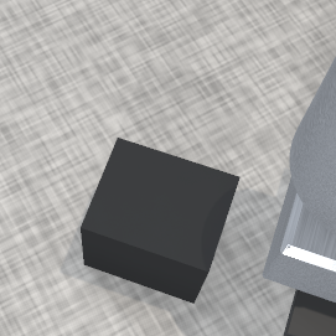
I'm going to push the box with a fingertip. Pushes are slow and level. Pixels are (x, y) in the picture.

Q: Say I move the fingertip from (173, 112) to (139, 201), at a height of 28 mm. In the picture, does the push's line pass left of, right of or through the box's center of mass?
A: Left of it

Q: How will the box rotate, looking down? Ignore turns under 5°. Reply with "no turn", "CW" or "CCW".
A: CCW
